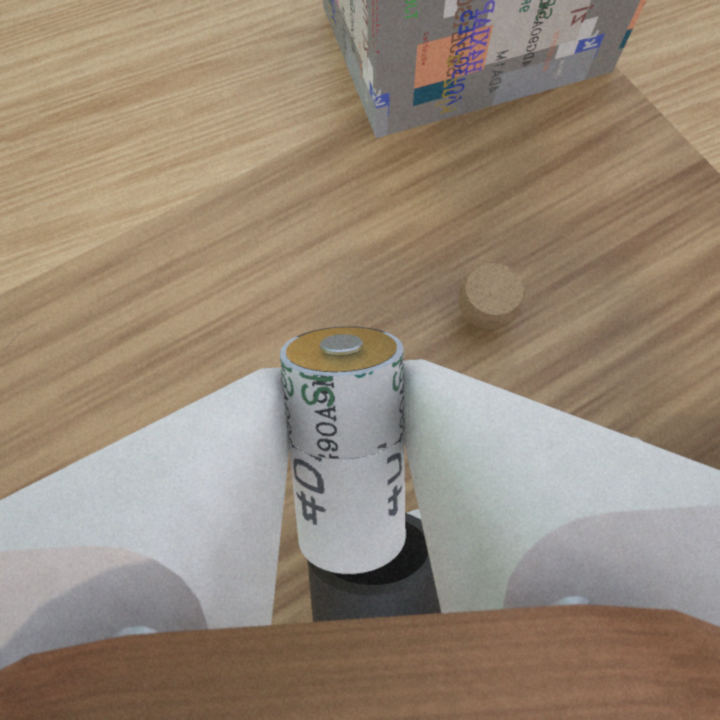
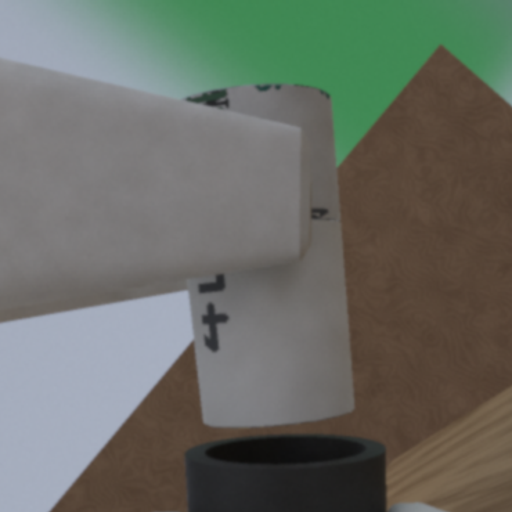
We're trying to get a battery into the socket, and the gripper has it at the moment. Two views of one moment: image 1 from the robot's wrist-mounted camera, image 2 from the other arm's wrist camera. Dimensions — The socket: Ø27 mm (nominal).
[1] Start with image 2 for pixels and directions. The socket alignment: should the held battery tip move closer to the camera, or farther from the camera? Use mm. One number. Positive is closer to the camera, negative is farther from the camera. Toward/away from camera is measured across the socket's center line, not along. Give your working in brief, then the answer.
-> Image 2: tip at (279, 416), socket at (285, 449)
Image 1: tip at (352, 536), socket at (374, 547)
Let g be the gap along the axis, d the offset away from image 2's camera, and s the offset to the right in image 2
s ≈ -0.9 mm
In image 2 it looks 5.6 mm out along the axis: 0.99 g + 0.17 d = 5.6
In image 1 it looks -5.3 mm across the axis (right is positive): -0.99 d - 0.12 s = -5.3
Solving: g = 4.7 mm, d = 5.5 mm
Answer: 5.5
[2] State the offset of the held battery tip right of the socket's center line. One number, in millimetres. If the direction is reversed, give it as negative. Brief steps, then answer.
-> Tip at (279, 416), socket at (285, 449)
Gap along the axis ≈ 4.8 mm
Pushed straight in, it lands at (280, 444)
Its miss has a component of 5.2 px left
Scale that way ≈ 5.88 px/mm
Offset = 5.2 / 5.88 = 0.9 mm
Answer: -0.9
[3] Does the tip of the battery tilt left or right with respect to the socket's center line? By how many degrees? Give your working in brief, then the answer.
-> Tip at (279, 416)
50 mm back along its center line: (249, 104)
If it were straight, that would be at (269, 102)
The difference has a component of 19.7 px left
At about 6.31 px/mm, that's 19.7 / 6.31 = 3.1 mm
Its tail end leans asin(3.1 / 50) = 4° that way, so its tip points right
Answer: 4° right
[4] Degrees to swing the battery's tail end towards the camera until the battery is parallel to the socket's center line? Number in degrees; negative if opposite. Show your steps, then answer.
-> If it were straight, the battery would be seen about 82° from end-on
It's seen about 83° from end-on
Its tail end leans 83 - 82 = 1° farther from the camera, so its tip points closer to the camera
Answer: 1
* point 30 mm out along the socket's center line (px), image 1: (369, 440)
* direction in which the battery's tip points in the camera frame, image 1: [0.04, 0.91, 0.41]
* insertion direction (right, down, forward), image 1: [0.04, 0.93, 0.35]
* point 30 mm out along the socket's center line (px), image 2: (279, 263)
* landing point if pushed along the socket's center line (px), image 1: (352, 552)
